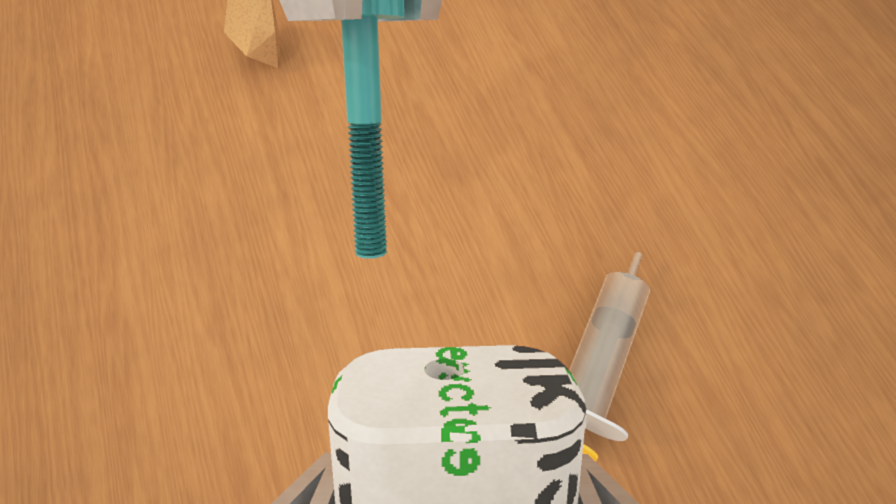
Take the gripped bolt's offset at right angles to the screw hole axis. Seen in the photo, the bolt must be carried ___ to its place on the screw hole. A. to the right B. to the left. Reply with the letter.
A
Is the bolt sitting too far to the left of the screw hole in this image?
Yes
